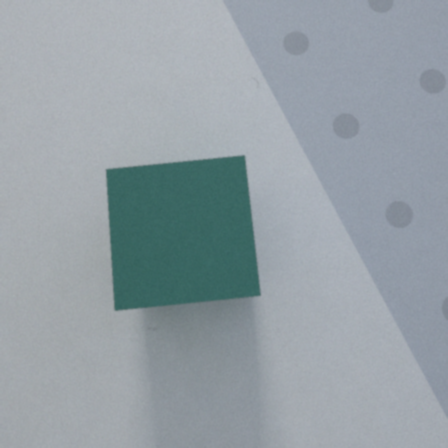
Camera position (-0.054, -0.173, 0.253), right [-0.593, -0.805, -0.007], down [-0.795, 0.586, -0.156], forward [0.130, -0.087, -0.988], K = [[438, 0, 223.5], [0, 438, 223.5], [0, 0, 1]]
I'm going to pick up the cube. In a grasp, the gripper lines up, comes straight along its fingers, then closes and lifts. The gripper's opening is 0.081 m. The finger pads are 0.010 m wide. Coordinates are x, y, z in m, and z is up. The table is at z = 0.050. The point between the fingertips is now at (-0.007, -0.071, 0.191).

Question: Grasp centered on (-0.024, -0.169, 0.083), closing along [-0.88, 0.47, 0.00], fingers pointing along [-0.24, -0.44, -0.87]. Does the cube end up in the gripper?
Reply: Yes
